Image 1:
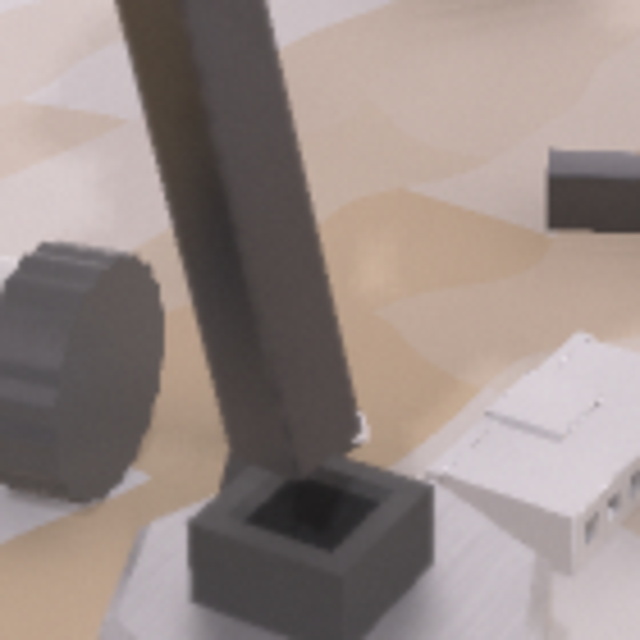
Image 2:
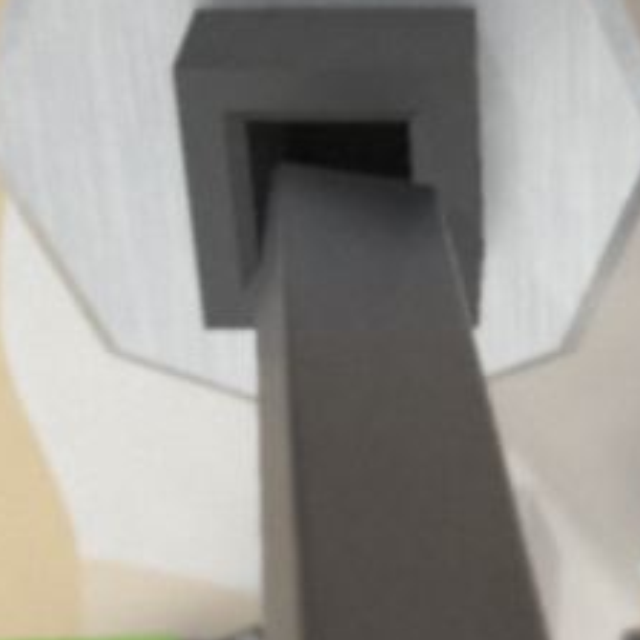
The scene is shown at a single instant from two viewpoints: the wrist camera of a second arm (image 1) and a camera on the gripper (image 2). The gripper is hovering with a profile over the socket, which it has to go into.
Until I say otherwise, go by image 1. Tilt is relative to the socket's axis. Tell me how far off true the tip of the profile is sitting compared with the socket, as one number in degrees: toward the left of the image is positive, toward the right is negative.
-10°
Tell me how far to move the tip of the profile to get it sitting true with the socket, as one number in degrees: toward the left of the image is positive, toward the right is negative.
10°
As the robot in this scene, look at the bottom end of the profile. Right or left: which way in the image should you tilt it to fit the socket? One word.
left
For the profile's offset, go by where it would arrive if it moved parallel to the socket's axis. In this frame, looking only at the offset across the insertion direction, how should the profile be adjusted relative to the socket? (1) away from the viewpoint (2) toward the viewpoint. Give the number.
2
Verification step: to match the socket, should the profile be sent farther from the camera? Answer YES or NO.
NO
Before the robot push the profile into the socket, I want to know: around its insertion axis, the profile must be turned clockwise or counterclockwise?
Counterclockwise
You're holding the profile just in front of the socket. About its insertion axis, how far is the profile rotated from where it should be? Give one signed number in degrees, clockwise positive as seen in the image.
+12°
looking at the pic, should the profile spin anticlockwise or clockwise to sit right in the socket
anticlockwise
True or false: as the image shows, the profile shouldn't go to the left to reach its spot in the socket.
True
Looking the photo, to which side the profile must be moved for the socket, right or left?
Right
